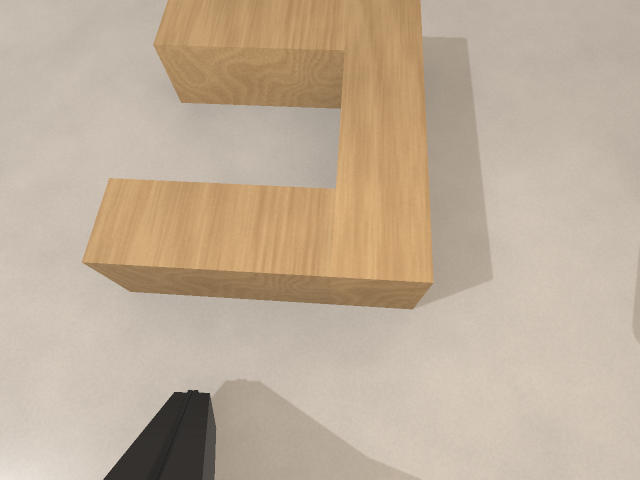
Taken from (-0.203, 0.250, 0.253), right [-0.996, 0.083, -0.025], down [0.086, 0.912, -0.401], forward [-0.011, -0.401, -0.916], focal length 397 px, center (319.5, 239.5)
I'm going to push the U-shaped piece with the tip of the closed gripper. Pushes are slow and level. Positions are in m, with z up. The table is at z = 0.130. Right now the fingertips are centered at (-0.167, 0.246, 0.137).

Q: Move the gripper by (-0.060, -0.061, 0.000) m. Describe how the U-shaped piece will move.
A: It slides, and turns counterclockwise by about 25° (seen from above).

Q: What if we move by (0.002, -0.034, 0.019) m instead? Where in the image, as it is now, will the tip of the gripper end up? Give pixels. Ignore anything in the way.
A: (170, 264)
